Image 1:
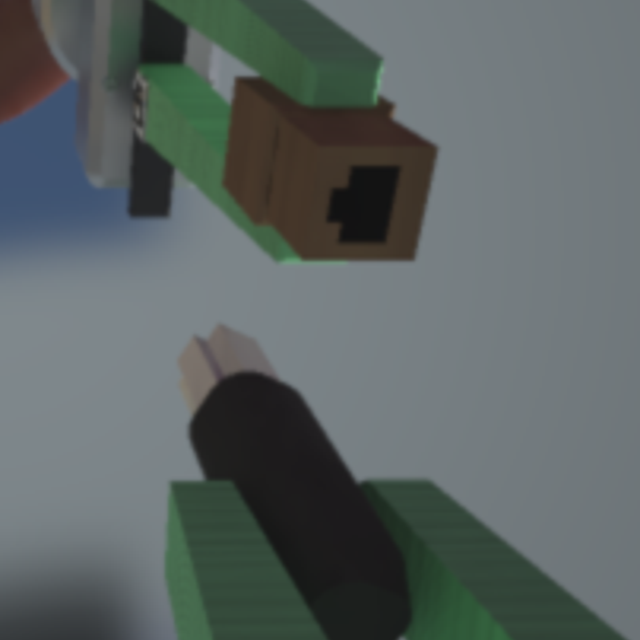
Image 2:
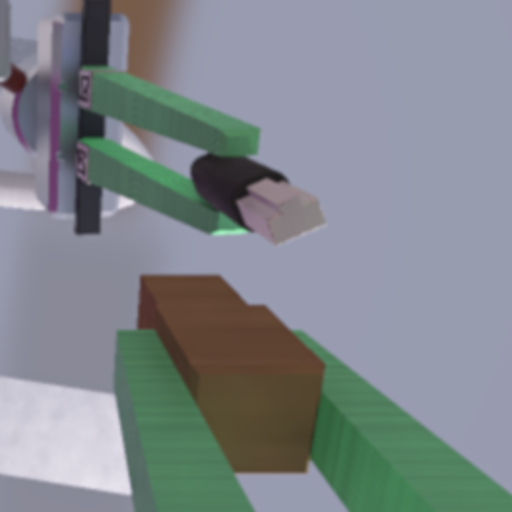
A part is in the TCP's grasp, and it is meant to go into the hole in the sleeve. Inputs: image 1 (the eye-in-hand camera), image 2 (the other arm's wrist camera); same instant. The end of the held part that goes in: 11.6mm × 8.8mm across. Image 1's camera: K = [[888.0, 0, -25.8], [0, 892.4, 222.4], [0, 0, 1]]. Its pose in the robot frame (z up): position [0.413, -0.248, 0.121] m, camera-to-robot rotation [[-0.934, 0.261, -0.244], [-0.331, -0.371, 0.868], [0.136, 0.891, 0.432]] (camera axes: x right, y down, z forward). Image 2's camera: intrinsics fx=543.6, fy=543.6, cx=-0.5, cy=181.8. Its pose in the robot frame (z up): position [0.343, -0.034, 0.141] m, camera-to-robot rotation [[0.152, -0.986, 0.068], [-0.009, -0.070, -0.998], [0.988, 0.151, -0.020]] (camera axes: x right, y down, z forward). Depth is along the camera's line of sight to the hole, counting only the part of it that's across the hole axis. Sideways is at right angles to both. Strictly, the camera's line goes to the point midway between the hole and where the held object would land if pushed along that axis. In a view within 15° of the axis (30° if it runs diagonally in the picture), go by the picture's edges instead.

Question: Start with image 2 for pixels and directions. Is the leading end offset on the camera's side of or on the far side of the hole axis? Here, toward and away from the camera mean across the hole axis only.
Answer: far side
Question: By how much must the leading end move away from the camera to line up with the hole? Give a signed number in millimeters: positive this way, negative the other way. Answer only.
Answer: -4.8
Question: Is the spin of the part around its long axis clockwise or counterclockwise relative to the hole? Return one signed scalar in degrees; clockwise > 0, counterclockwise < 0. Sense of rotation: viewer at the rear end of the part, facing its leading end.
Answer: 26
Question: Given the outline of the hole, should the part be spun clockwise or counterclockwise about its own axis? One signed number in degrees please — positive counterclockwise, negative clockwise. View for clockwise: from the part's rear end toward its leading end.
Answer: 26
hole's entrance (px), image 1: x=368, y=205
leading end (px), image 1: x=215, y=360
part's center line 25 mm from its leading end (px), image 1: x=269, y=466
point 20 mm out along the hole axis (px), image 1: x=438, y=265
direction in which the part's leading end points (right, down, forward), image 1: [-0.02, -0.38, 0.92]
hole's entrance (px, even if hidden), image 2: x=177, y=309
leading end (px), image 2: x=297, y=222
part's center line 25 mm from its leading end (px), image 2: x=245, y=191
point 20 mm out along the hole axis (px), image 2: x=152, y=272
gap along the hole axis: 1.5 mm
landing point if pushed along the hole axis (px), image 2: x=300, y=224
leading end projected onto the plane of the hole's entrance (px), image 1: x=213, y=355
